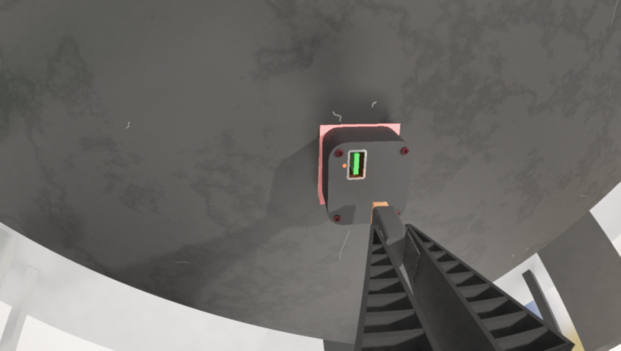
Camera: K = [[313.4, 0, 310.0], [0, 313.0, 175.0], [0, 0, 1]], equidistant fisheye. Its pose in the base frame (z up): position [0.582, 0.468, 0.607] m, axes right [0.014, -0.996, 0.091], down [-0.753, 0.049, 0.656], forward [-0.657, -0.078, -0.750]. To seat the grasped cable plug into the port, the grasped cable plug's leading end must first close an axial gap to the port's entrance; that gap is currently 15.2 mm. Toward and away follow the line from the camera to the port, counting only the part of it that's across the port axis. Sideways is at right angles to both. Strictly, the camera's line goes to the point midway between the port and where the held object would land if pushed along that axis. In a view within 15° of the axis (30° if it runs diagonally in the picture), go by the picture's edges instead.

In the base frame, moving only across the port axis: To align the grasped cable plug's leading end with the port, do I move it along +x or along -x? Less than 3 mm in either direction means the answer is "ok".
+x
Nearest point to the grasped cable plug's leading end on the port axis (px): (363, 177)
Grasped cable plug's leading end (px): (378, 214)
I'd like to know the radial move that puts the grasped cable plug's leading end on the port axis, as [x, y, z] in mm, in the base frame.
[21.4, 9.7, -5.6]
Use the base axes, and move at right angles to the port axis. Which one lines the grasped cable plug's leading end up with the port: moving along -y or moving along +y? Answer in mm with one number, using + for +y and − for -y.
+9.7
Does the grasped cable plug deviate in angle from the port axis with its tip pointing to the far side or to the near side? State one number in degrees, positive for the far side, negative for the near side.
+8
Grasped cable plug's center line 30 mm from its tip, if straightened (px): (395, 250)
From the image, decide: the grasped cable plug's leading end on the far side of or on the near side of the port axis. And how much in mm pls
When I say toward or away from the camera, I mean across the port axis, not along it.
Far side, 24.1 mm
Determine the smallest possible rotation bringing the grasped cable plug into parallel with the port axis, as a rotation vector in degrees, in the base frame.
[5, -6, -1]
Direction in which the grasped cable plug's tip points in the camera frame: [0.00, -0.35, 0.94]
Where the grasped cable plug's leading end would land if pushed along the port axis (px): (371, 199)
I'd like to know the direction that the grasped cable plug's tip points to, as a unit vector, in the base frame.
[-0.35, -0.09, -0.93]
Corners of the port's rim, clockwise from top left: (350, 152), (364, 151), (363, 177), (348, 177)
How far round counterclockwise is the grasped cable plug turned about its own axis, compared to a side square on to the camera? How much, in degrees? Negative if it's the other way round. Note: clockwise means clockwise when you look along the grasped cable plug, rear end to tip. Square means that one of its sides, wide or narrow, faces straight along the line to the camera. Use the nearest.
-25
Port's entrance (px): (356, 164)
